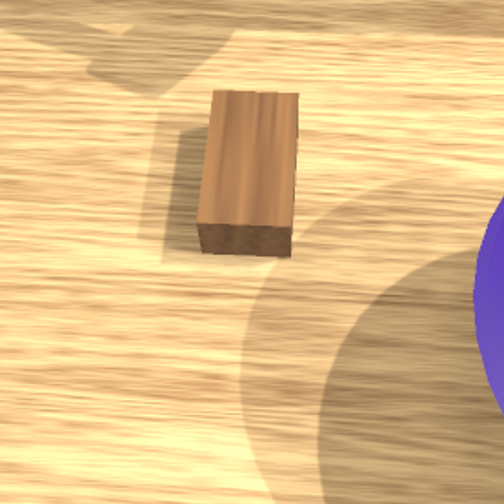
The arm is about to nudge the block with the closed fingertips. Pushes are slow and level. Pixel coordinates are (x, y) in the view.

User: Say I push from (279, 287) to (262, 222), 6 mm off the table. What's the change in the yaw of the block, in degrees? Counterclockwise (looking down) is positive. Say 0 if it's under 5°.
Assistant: 0
